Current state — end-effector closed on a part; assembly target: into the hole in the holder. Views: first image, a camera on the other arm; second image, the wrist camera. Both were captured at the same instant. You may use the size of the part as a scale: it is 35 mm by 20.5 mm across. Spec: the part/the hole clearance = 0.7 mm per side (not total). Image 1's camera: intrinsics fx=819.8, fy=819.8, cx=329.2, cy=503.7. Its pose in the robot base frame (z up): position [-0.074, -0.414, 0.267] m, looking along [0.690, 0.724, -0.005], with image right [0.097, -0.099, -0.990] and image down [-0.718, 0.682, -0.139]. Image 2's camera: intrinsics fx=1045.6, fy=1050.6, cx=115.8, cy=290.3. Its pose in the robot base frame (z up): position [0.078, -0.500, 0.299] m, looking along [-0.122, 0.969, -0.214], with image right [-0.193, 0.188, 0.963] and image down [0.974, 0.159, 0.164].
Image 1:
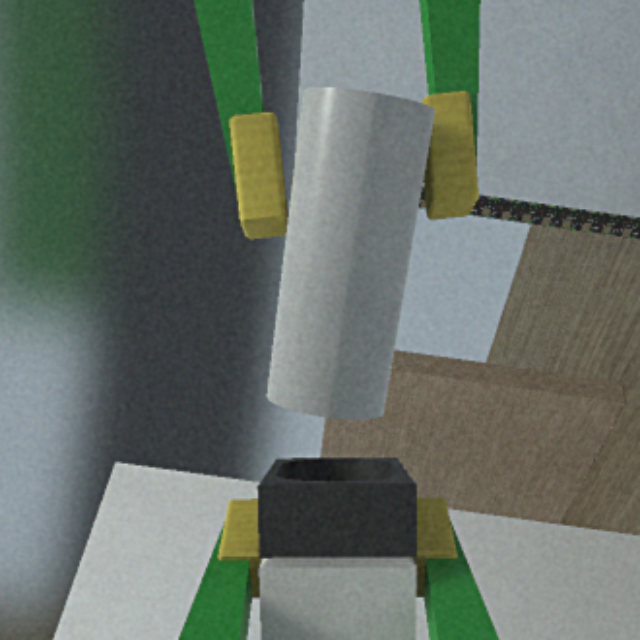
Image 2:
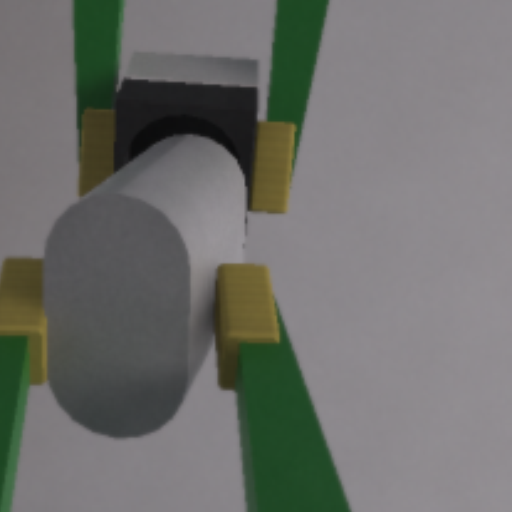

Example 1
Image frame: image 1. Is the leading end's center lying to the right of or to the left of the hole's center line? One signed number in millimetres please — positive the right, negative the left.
-2.2
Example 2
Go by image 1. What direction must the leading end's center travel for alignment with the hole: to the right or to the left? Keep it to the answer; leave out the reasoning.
right
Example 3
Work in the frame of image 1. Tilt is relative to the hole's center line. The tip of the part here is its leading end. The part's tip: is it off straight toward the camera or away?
Away, by 11°.
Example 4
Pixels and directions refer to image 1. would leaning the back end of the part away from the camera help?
yes
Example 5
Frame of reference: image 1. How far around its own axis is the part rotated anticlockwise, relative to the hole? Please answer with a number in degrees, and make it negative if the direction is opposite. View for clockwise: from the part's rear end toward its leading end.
3
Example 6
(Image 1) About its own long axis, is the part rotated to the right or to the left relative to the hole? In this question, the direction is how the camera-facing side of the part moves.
right
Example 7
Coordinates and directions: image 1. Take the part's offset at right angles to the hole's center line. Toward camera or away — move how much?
1.2 mm away from the camera.
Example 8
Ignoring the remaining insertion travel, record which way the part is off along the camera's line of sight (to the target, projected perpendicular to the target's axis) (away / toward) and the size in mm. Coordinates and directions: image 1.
Toward, 1.2 mm
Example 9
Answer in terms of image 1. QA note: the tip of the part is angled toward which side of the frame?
Left
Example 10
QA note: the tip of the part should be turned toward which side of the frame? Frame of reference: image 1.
Right
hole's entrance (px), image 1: (337, 468)
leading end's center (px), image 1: (324, 394)
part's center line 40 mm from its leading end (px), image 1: (358, 158)
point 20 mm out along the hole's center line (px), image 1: (336, 359)
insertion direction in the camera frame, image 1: [0.01, 0.99, 0.16]
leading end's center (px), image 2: (187, 233)
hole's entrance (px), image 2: (179, 206)
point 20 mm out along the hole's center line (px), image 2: (171, 254)
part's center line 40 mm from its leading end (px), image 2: (130, 302)
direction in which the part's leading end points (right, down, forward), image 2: [0.27, -0.30, 0.92]
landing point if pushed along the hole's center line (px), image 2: (191, 201)
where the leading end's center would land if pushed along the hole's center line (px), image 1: (324, 469)
